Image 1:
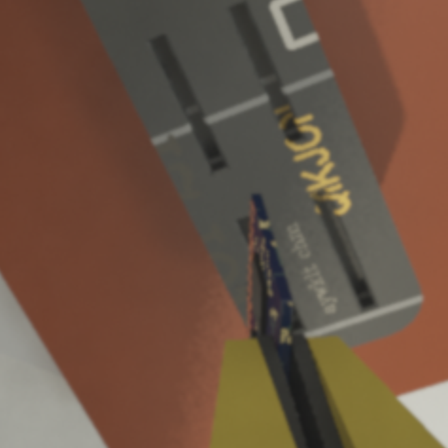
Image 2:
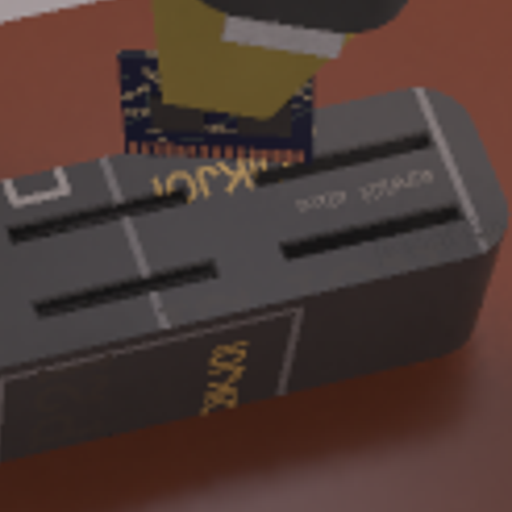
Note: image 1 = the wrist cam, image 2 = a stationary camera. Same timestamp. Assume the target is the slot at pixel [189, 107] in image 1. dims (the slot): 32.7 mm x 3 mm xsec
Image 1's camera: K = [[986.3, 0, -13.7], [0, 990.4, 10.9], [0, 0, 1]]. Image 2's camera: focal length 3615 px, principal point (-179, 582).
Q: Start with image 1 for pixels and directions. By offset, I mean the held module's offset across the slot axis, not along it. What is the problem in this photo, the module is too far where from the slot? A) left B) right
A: B
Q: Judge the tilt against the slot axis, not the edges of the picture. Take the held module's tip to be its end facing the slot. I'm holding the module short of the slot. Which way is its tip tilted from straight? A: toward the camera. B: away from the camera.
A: B
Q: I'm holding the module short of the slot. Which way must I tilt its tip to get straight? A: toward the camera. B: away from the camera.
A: A
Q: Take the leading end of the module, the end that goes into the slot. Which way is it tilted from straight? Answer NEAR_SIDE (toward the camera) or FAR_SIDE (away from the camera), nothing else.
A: FAR_SIDE
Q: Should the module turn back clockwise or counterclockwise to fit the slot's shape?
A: counterclockwise
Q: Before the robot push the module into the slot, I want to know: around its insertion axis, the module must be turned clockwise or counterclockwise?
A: Counterclockwise
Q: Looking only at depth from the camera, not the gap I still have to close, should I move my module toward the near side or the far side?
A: Toward the near side.
